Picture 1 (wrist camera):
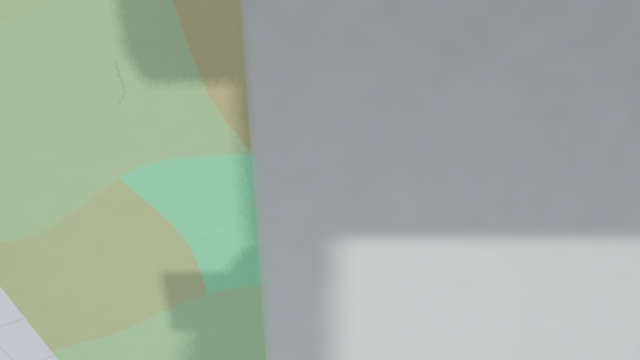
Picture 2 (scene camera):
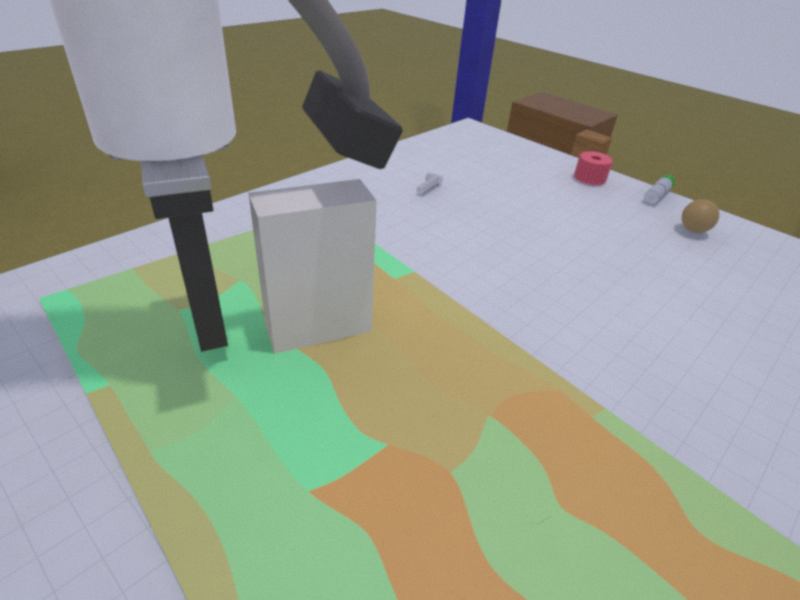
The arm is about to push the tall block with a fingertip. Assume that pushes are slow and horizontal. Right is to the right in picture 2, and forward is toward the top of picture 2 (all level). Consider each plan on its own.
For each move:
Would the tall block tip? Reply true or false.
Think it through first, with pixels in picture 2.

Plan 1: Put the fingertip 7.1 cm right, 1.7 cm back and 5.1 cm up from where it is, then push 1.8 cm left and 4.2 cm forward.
Center of mass: (316, 268)
Path: (328, 293) to (305, 247)
The push is 6.2 cm up, and the edge of the base is 1.4 cm past the center of mass.
Tipping takes table friction over about 0.2, and most tables have more.
Answer: true

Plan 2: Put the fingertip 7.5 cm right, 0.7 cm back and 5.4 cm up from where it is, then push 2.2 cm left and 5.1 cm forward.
Center of mass: (316, 268)
Path: (335, 277) to (308, 225)
The push is 6.6 cm up, and the edge of the base is 1.4 cm past the center of mass.
Tipping takes table friction over about 0.2, and most tables have more.
Answer: true

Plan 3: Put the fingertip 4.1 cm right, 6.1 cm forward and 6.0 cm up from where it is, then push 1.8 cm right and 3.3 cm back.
Center of mass: (316, 268)
Path: (292, 200) to (314, 230)
The push is 7.2 cm up, and the edge of the base is 1.4 cm past the center of mass.
Tipping takes table friction over about 0.2, and most tables have more.
Answer: true
